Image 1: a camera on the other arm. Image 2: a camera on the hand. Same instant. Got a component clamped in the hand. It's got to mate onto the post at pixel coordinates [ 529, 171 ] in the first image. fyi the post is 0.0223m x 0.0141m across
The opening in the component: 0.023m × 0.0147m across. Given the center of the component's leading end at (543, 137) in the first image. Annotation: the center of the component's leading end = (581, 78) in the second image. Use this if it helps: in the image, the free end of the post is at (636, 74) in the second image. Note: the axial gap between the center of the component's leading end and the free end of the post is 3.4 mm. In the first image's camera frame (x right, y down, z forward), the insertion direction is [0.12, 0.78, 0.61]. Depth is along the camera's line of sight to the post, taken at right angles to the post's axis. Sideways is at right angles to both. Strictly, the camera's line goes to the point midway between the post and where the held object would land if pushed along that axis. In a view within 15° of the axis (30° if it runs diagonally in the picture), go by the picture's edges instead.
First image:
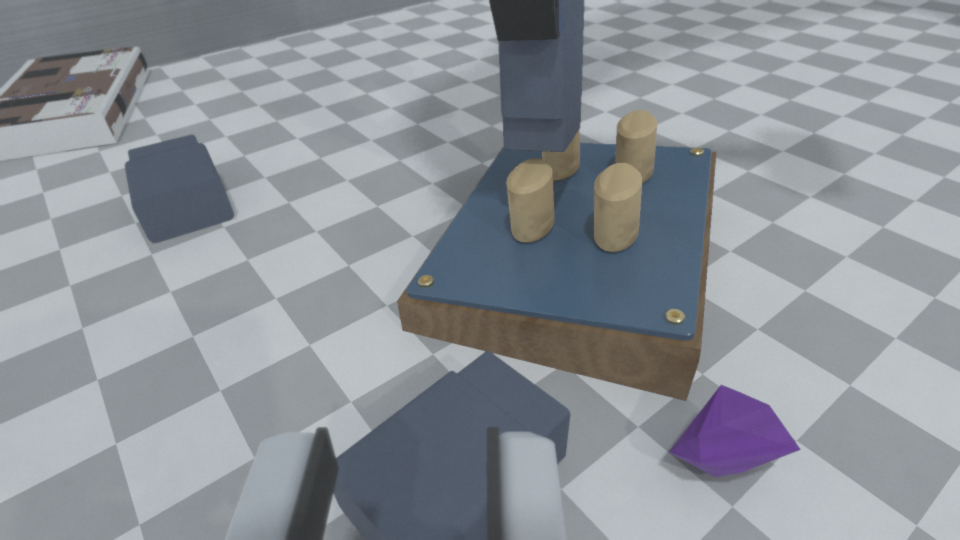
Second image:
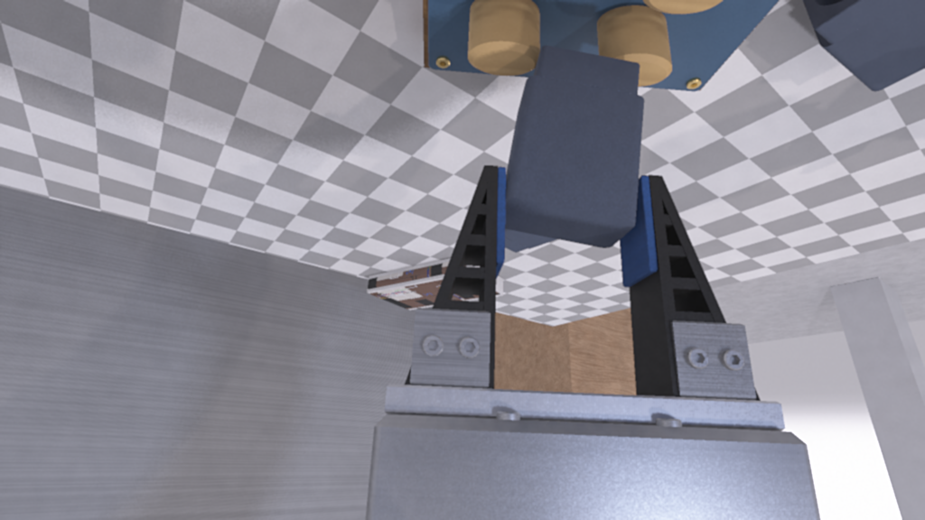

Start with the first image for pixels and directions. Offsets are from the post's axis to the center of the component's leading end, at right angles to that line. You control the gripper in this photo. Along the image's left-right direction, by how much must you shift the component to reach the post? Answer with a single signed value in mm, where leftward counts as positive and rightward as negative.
+6 mm
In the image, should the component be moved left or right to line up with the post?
Left
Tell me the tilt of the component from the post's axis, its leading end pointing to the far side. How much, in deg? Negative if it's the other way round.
-8.2
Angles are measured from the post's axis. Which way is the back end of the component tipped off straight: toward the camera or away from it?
The back end is tipped away from the camera.
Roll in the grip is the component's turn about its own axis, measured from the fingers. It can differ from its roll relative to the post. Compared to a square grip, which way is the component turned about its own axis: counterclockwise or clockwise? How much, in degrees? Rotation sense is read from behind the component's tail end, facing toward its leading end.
clockwise, 0.1°
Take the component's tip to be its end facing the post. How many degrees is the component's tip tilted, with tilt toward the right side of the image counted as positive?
-3.0°
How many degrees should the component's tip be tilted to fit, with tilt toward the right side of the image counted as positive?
3.0°
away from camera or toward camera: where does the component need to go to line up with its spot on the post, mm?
toward camera, 17 mm
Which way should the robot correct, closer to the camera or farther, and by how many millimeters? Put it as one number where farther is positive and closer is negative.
-17 mm
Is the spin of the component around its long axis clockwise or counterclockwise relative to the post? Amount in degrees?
counterclockwise, 1.5°
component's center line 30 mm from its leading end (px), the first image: (543, 44)
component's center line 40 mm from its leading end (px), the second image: (565, 193)
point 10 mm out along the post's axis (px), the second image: (638, 101)
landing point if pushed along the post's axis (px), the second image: (580, 69)
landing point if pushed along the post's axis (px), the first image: (544, 147)
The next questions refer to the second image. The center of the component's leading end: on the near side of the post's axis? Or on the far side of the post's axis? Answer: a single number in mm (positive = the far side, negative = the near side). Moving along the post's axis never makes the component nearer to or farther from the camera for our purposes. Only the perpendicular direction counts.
-8
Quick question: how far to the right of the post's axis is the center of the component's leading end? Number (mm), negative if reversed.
-16
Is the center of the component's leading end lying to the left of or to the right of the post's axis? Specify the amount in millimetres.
left, 16 mm
